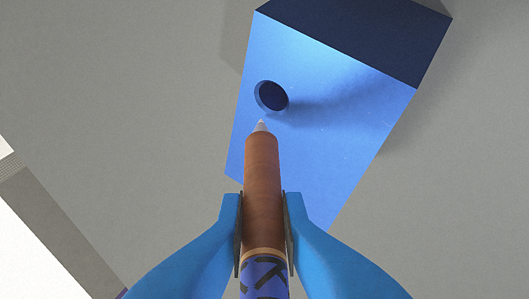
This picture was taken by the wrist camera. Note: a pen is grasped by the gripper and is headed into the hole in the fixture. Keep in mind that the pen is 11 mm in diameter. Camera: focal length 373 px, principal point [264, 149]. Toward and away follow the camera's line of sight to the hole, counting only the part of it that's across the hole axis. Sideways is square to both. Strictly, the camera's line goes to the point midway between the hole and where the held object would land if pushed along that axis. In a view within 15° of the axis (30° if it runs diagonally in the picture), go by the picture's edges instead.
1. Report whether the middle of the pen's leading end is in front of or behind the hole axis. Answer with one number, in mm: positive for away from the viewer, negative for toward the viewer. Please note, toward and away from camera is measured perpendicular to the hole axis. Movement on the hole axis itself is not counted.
+8.8

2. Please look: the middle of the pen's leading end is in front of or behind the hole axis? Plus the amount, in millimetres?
Behind, 8.8 mm

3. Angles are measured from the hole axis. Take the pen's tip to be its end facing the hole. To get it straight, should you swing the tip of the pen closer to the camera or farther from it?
closer

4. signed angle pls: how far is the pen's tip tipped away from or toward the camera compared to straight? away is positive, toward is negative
+21°

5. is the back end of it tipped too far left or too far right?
right

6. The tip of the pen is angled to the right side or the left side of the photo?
It is angled to the left side.

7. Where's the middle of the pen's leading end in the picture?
[261, 120]

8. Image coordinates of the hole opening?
[271, 98]

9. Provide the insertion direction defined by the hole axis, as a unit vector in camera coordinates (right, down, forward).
[0.50, -0.57, 0.65]

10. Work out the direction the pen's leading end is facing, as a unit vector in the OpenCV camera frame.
[-0.02, -0.64, 0.77]

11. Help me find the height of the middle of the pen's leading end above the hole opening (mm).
2.4 mm

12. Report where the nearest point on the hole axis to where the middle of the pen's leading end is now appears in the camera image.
[267, 101]

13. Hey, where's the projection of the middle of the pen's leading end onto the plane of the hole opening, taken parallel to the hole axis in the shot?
[264, 116]

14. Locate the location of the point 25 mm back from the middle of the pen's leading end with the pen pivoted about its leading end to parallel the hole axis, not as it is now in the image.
[220, 161]
